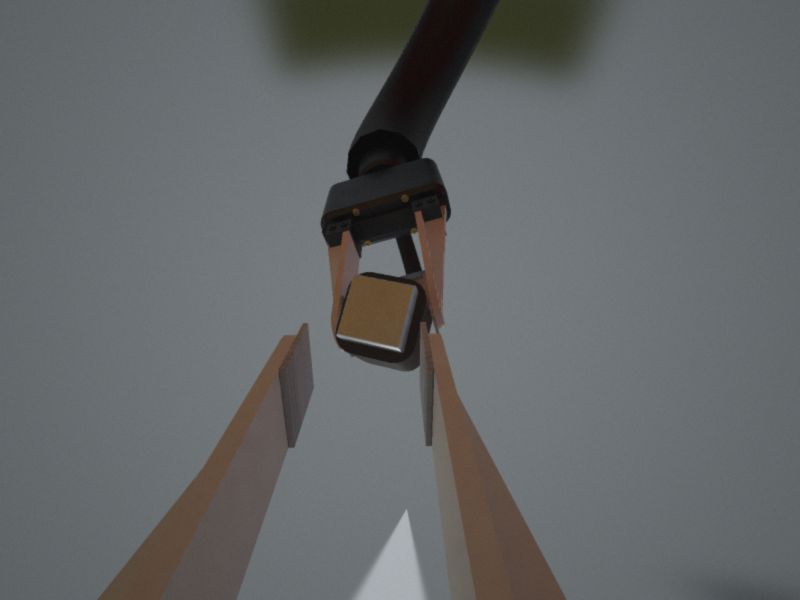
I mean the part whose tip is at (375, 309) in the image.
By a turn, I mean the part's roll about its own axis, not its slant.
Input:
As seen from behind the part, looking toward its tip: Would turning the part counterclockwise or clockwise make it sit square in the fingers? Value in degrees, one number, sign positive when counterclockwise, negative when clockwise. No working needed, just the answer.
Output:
-25
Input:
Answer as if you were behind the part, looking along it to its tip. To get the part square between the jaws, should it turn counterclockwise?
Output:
No
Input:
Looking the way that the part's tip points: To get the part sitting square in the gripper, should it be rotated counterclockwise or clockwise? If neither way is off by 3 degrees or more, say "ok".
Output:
Clockwise
